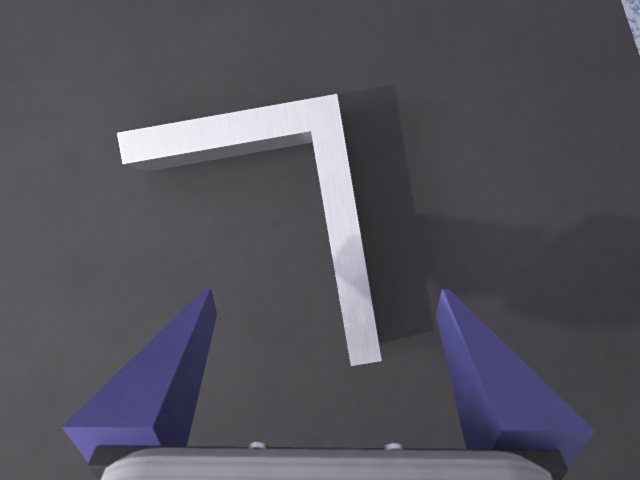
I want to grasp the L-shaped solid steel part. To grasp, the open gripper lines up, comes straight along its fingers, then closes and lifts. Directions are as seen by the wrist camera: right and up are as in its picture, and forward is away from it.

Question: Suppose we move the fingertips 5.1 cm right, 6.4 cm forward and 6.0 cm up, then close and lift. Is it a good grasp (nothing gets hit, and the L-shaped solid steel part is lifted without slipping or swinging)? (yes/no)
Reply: no

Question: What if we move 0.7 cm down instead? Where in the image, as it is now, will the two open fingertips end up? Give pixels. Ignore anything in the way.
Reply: [214, 319] and [438, 320]

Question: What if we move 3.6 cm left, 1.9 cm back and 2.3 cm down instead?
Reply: [99, 372] and [352, 373]

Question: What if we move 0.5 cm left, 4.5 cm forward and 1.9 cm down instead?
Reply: [227, 324] and [403, 324]

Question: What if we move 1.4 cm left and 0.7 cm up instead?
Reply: [179, 283] and [404, 284]

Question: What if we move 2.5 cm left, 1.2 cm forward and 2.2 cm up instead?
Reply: [163, 246] and [373, 246]

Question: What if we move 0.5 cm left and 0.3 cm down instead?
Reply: [201, 309] and [425, 310]

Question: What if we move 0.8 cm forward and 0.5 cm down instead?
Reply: [219, 310] and [433, 311]

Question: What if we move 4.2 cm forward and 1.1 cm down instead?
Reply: [235, 310] and [414, 311]
